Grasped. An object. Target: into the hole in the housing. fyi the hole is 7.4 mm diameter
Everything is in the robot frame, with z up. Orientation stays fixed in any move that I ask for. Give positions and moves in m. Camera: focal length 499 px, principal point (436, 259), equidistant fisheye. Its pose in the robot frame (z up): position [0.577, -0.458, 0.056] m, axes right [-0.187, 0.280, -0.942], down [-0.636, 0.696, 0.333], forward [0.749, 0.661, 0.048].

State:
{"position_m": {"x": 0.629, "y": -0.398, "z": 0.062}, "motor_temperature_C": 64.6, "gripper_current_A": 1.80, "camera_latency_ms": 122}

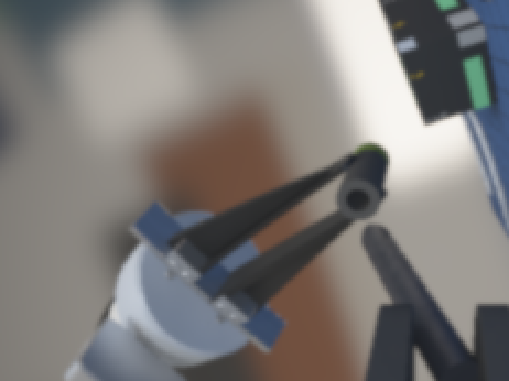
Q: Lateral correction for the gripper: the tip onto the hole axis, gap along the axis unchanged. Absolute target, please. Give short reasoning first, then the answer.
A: Now at {"x": 0.629, "y": -0.398, "z": 0.062}
Move by {"x": 0.001, "y": 0.003, "z": 0.009}
x: 0.629 + 0.001 = 0.630
y: -0.398 + 0.003 = -0.395
z: 0.062 + 0.009 = 0.071
Answer: {"x": 0.630, "y": -0.395, "z": 0.071}
